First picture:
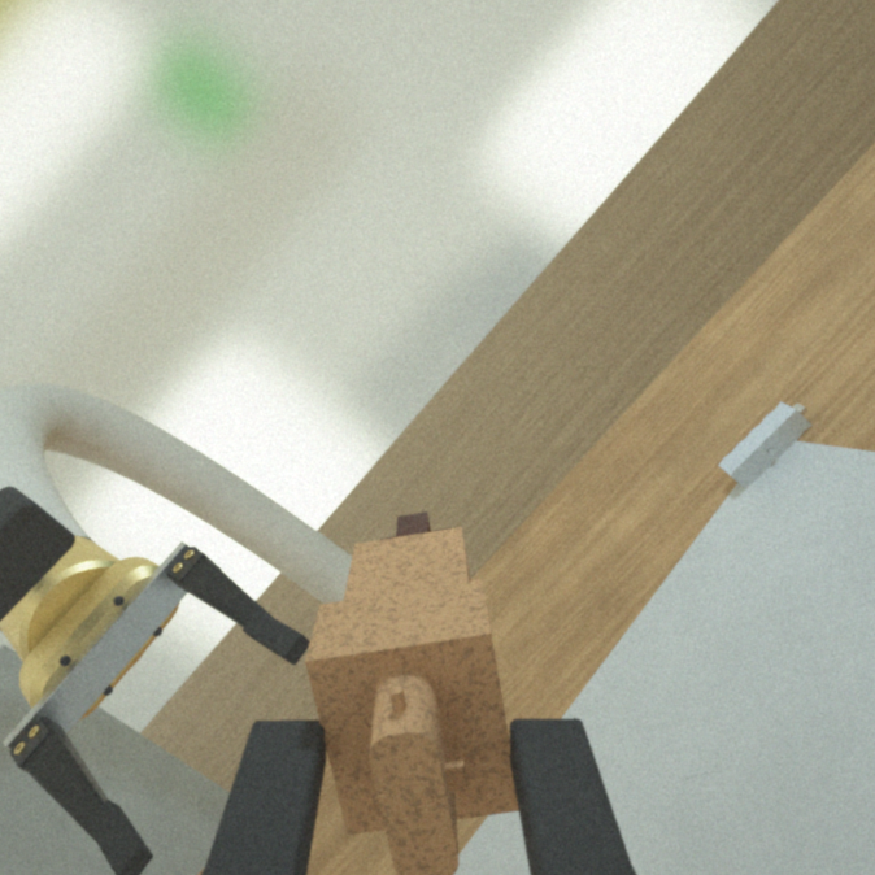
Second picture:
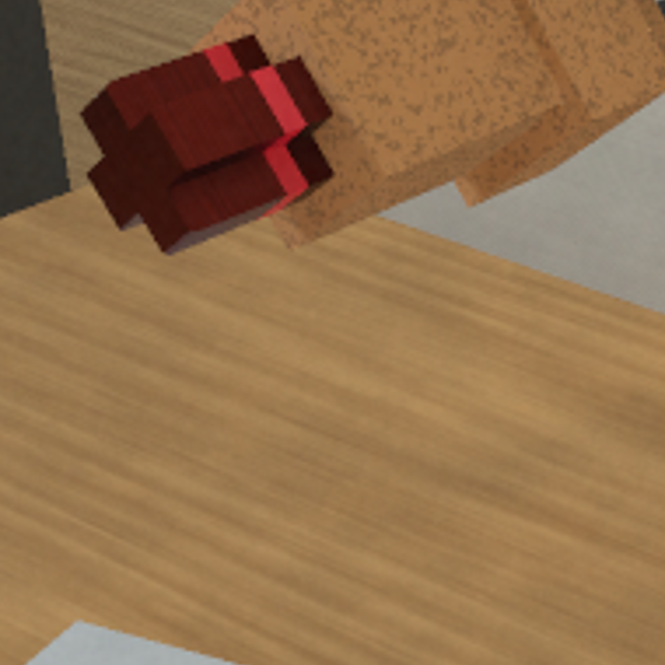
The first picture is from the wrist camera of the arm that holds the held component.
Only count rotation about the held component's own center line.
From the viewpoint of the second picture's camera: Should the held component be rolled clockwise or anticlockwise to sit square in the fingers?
Anticlockwise

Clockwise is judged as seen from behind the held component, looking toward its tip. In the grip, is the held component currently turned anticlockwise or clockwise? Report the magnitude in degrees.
Anticlockwise, 10 degrees

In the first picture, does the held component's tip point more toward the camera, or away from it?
Away

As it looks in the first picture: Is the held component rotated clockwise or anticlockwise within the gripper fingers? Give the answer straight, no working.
Anticlockwise
